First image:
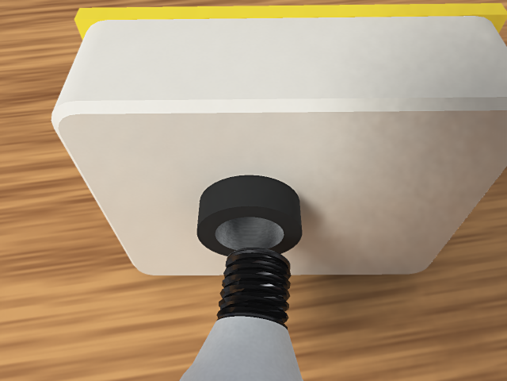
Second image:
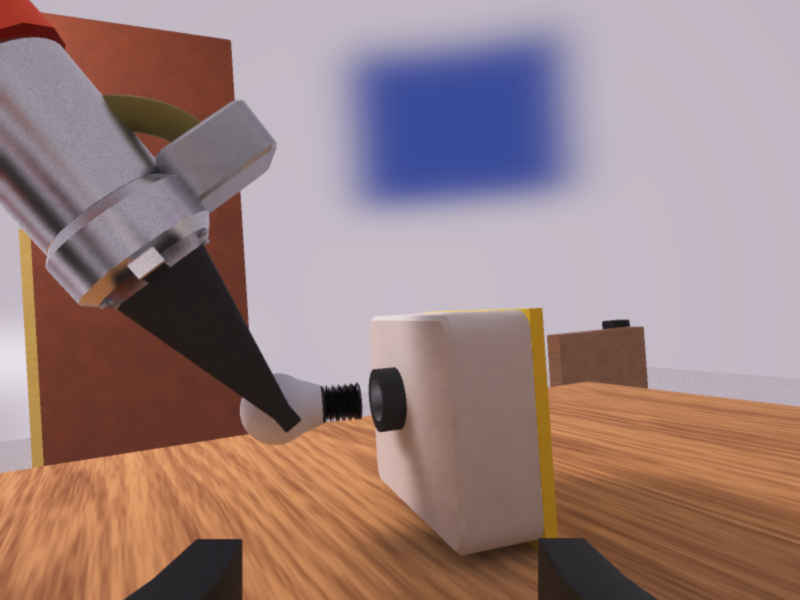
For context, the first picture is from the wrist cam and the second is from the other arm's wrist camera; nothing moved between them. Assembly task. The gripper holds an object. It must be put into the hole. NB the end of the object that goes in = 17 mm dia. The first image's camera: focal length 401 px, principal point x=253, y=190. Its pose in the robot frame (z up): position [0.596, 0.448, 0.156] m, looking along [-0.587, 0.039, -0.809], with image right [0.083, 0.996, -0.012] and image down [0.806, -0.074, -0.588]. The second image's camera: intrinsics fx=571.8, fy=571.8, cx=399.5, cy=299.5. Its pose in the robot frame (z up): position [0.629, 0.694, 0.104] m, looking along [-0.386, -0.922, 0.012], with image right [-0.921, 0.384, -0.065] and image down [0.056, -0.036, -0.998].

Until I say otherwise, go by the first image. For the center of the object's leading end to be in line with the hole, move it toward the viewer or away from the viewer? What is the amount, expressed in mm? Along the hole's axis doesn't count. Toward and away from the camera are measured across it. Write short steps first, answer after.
The first image: leading end at x=258, y=262, hole at x=249, y=235
The second image: leading end at x=359, y=401, hole at x=376, y=400
Let g be the gap along the axis, d the offset away from the first image's camera, and s the offset to the right in the first image
s ≈ 2.4 mm
In the first image it looks 6.8 mm out along the axis: 0.87 g + 0.49 d - 0.01 s = 6.8
In the second image it looks -0.6 mm across the axis (down is positive): 0.98 d + 0.17 s = -0.6
Solving: g = 8.4 mm, d = -1.0 mm
So: Away, 1.0 mm
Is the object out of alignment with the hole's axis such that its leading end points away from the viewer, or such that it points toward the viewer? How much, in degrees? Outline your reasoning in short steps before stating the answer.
Leading end at x=258, y=262
20 mm back along its center line: x=249, y=342
If it were straight, that would be at x=259, y=343
The difference has a component of 0.1 px toward the viewer
At about 1.25 px/mm, that's 0.1 / 1.25 = 0.1 mm
Its tail end leans asin(0.1 / 20) = 0° that way
So: 0°
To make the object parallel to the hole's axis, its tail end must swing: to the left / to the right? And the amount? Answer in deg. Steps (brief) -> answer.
Leading end at x=258, y=262
20 mm back along its center line: x=249, y=342
If it were straight, that would be at x=259, y=343
The difference has a component of 9.4 px to the left
At about 4.44 px/mm, that's 9.4 / 4.44 = 2.1 mm
Its tail end leans asin(2.1 / 20) = 6° that way, so its leading end points to the right
So: Right, 6°
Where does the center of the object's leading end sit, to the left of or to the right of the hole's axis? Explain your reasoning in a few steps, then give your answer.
Leading end at x=258, y=262, hole at x=249, y=235
Gap along the axis ≈ 8.4 mm
Pushed straight in, it lands at x=258, y=233
Its miss has a component of 8.8 px to the right
Scale that way ≈ 3.73 px/mm
Offset = 8.8 / 3.73 = 2.4 mm
So: Right
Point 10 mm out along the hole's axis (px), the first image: x=249, y=269
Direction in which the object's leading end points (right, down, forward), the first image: [0.11, -0.80, 0.59]
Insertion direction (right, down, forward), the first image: [0.00, -0.81, 0.59]
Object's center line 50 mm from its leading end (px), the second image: x=242, y=411
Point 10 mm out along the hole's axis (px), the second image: x=355, y=403
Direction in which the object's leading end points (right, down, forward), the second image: [0.98, -0.06, 0.21]
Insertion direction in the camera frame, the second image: [0.95, -0.06, 0.31]
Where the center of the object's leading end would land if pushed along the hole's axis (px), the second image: x=378, y=398
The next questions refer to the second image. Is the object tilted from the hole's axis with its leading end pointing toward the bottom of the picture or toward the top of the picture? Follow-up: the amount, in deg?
Down, 1°
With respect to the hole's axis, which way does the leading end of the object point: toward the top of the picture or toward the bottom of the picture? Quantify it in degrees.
Down, 1°
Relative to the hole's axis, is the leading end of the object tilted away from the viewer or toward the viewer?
Toward
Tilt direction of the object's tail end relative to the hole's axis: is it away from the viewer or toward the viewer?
Away
